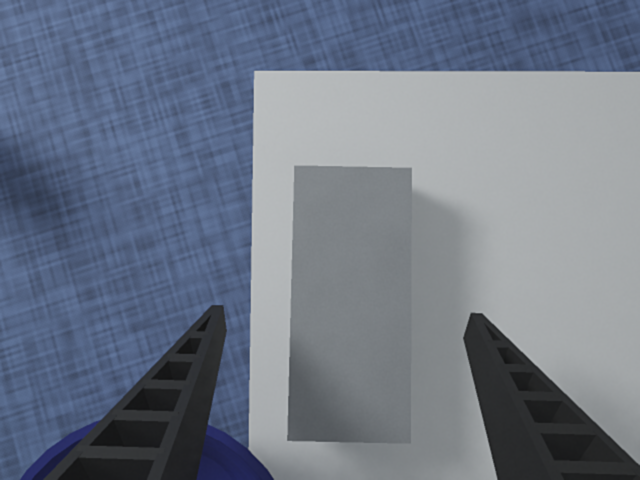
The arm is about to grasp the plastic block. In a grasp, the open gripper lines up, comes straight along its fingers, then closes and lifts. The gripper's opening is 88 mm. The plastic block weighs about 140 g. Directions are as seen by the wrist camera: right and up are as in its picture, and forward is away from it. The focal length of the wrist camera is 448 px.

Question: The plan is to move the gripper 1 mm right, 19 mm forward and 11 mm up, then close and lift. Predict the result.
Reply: It's held firmly, and lifts cleanly.

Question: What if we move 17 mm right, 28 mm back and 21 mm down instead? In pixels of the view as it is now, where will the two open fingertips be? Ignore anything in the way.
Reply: (261, 405) and (552, 414)

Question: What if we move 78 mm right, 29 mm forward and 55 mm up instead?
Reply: (421, 177) and (626, 183)

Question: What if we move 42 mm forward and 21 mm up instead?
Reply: (244, 255) and (436, 261)

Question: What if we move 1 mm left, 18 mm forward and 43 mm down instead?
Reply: (231, 417) and (449, 424)
